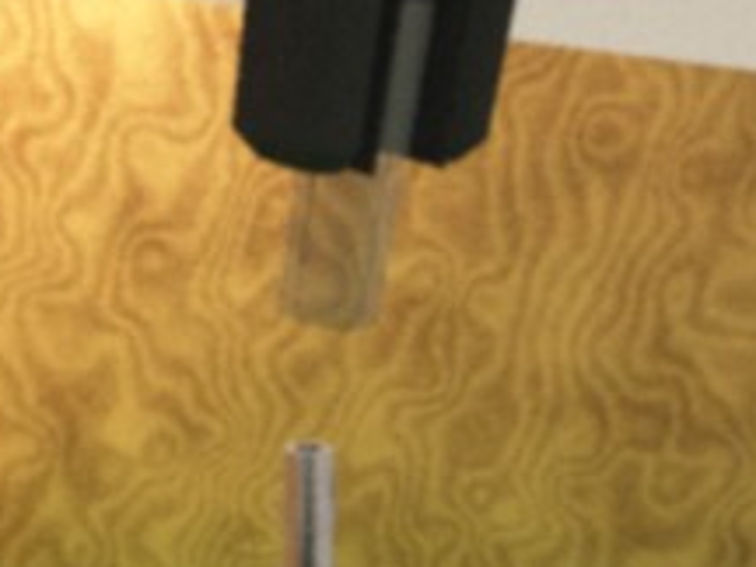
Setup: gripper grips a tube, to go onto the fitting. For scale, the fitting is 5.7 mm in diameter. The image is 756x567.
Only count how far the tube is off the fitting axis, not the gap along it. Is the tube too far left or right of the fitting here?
right
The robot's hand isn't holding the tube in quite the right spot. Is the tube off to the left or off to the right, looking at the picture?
It's off to the right.
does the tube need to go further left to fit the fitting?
yes
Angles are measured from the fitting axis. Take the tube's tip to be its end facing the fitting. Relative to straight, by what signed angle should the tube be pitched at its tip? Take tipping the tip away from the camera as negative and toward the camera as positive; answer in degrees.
+9.2°
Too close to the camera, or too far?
Too far.
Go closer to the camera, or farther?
Closer.
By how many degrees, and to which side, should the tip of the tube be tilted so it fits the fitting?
7.8° to the right
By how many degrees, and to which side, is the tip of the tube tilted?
7.8° to the left
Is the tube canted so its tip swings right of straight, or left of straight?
Left
